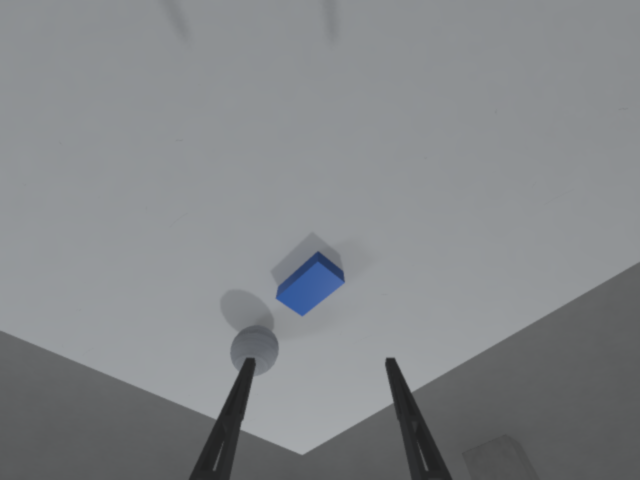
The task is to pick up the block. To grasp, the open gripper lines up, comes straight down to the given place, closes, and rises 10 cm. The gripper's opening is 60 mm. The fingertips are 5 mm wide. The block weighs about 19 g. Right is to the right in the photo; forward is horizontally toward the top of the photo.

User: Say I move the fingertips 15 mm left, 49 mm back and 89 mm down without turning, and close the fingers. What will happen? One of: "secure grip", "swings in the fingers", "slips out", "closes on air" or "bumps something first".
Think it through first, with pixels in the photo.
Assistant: Open fingertips: [266, 305] and [338, 305]
Their height above the table: 10 mm
Way in: clear.
The fingers overlap it by 5 mm from their tips.
They meet a corner or a slope.
That's too steep for friction to hold.
Answer: slips out

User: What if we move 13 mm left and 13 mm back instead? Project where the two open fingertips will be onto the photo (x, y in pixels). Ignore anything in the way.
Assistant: [232, 378] and [355, 378]

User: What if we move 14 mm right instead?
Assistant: [286, 360] and [416, 360]
